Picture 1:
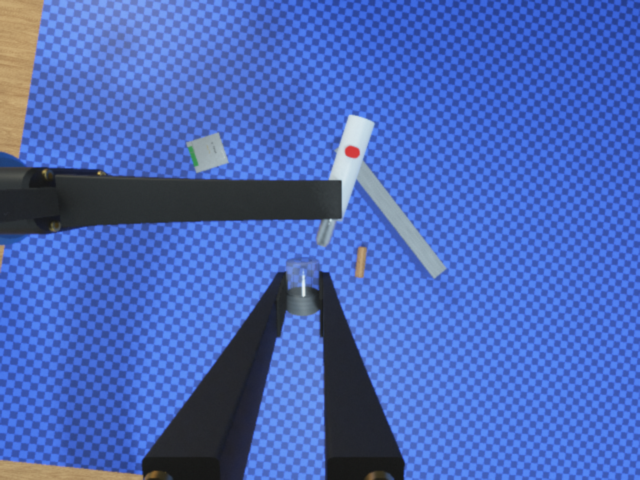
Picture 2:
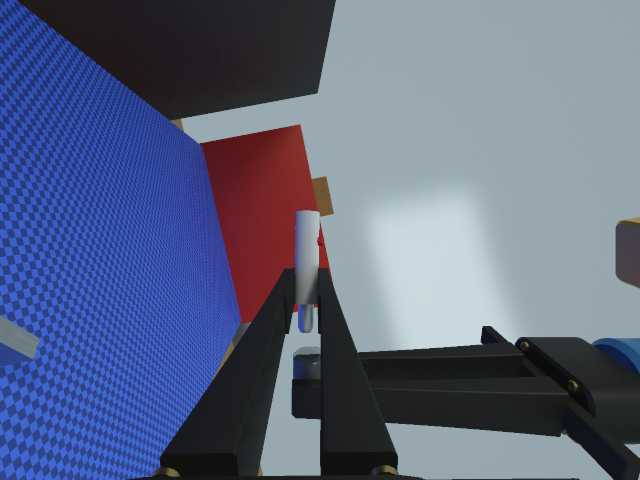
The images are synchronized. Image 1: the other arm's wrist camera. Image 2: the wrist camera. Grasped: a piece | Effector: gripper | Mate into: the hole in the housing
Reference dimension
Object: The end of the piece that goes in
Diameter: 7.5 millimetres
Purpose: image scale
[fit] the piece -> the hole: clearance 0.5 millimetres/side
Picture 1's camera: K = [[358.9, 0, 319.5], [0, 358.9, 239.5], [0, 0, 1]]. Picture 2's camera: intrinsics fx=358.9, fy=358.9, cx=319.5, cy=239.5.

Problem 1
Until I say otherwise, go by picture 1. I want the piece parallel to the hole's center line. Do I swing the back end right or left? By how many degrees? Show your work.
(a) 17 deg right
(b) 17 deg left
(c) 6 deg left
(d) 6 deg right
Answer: Tip at [321, 245]
50 mm back along its center line: [356, 136]
If it were straight, that would be at [321, 131]
The difference has a component of 34.6 px right
At about 2.31 px/mm, that's 34.6 / 2.31 = 15.0 mm
Its back end leans asin(15.0 / 50) = 17° that way, so its tip points left
Final answer: b
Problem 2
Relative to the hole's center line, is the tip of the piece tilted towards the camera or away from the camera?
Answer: Away
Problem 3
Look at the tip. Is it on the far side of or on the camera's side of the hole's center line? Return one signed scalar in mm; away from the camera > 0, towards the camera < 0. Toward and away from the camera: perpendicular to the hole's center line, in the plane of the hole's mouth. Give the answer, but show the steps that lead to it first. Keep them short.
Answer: Picture 1: tip at [321, 245], hole at [302, 260]
Picture 2: tip at [305, 332], hole at [309, 354]
Let g be the gap along the axis, d the offset away from picture 1's camera, and s the offset to the right in picture 1
s ≈ 8.5 mm
In picture 1 it looks 7.0 mm out along the axis: 0.97 g + 0.22 d - 0.01 s = 7.0
In picture 2 it looks -1.8 mm across the axis (right is positive): -1.0 d - 0.03 s = -1.8
Solving: g = 7.0 mm, d = 1.5 mm
Final answer: 1.5
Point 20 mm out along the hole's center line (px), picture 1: [302, 216]
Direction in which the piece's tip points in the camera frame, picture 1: [-0.30, 0.93, 0.20]
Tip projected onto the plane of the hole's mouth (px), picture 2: [305, 345]
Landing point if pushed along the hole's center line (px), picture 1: [321, 259]
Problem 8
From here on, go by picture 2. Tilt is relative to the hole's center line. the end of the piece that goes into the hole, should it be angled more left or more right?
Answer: right
